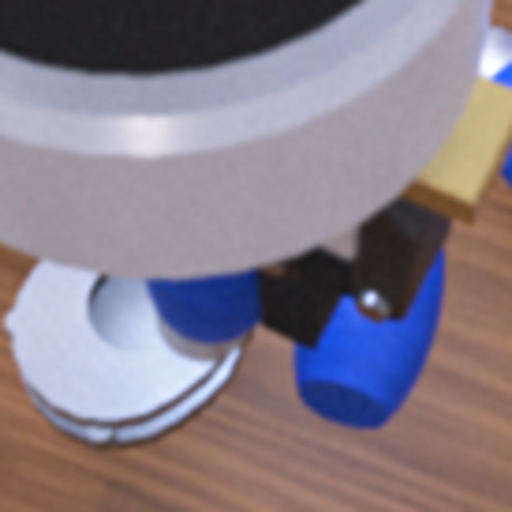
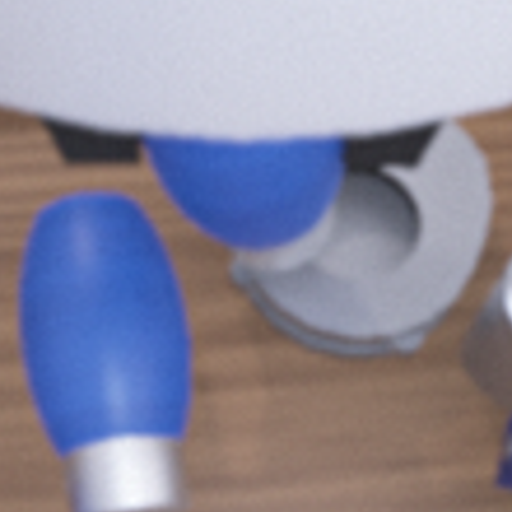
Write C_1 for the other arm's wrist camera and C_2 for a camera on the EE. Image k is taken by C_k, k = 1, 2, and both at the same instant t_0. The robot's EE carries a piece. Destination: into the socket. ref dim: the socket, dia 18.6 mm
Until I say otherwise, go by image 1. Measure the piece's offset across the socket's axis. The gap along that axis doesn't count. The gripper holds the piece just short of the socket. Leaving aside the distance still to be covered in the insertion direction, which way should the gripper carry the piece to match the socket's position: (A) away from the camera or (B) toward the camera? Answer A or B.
A

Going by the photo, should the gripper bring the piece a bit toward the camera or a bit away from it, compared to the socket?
A bit away from the camera, 7 mm.

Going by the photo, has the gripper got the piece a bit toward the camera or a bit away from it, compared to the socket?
A bit toward the camera, 7 mm.

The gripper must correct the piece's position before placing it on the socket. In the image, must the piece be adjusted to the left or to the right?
To the left

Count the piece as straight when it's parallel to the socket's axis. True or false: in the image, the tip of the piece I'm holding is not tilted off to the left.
False

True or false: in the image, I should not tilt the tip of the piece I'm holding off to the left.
True

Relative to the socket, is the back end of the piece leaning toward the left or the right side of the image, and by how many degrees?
Toward the right side, 8 degrees

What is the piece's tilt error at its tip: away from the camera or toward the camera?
The tip is off by 6° away from the camera.

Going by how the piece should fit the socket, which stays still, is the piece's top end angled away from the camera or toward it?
The top end is angled 6 degrees toward the camera.

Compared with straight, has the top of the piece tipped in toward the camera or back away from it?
It has tipped 6 degrees in toward the camera.
